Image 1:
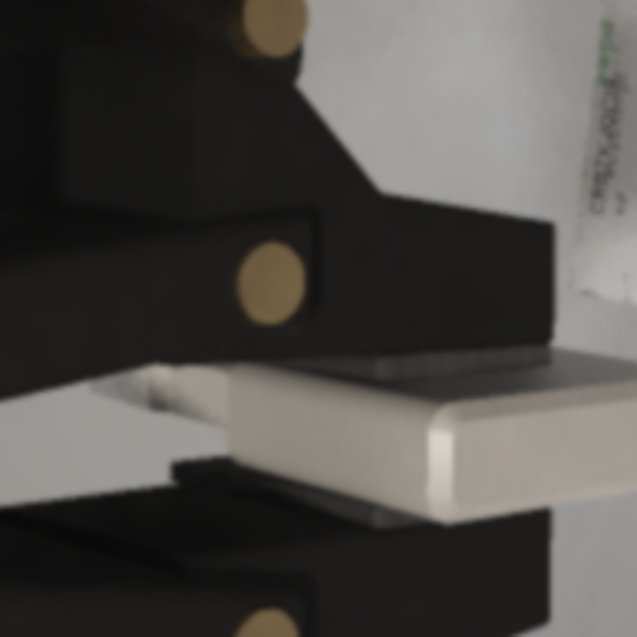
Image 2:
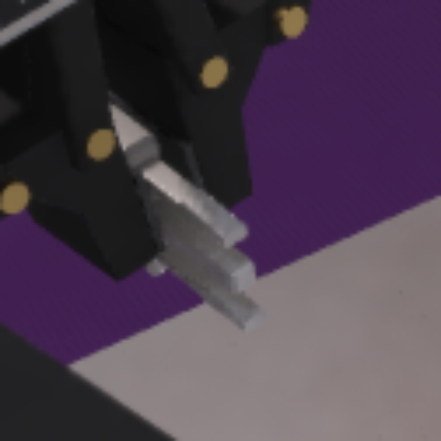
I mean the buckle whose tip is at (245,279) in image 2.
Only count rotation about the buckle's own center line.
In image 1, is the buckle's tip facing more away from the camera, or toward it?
Away
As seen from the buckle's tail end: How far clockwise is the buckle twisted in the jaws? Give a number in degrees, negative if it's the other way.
-1.5
